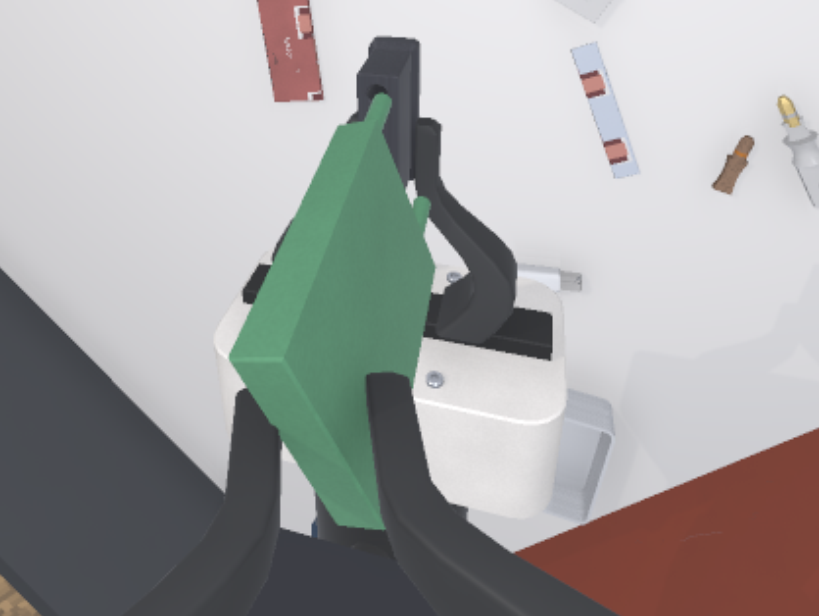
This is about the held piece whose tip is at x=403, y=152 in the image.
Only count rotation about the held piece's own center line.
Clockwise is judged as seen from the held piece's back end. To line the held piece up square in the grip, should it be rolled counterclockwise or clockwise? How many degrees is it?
clockwise, 20 deg
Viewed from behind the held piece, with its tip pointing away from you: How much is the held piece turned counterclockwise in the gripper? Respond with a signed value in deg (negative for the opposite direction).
20
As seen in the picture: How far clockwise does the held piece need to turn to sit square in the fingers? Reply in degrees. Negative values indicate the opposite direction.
20
